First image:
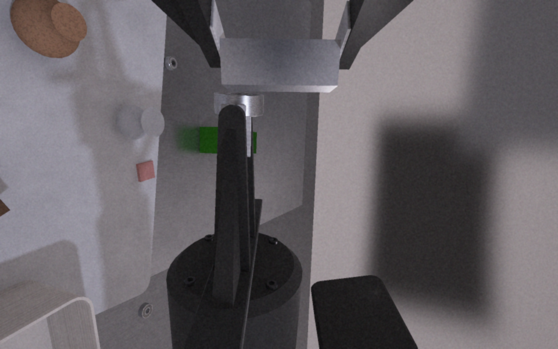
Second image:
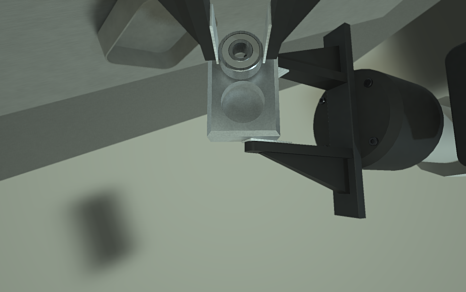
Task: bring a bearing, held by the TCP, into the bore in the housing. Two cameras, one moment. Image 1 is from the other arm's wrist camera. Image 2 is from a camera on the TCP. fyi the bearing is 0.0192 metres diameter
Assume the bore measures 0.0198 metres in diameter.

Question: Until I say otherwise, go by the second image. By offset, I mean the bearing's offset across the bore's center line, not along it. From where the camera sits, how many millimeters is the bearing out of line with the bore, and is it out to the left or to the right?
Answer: 1.0 mm, to the left
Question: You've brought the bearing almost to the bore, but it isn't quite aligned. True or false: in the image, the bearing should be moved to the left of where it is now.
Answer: False
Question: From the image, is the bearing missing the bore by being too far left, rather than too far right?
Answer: Yes
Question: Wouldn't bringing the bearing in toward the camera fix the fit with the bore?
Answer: Yes
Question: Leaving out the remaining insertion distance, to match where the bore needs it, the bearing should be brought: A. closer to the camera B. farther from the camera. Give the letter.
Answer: A
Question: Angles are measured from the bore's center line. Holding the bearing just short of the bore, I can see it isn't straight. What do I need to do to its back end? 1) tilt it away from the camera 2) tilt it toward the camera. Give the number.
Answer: 2
